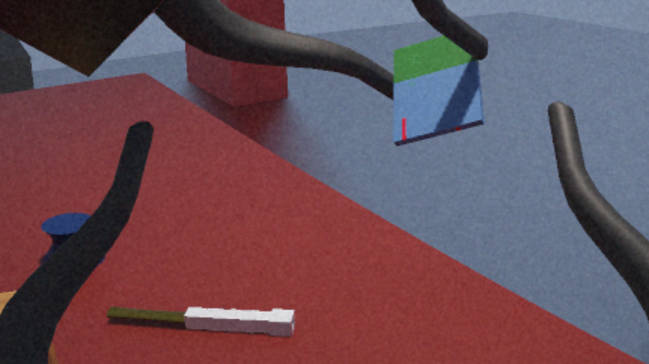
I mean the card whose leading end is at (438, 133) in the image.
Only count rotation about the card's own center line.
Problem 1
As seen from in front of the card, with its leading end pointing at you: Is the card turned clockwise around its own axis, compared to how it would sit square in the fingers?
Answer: Yes
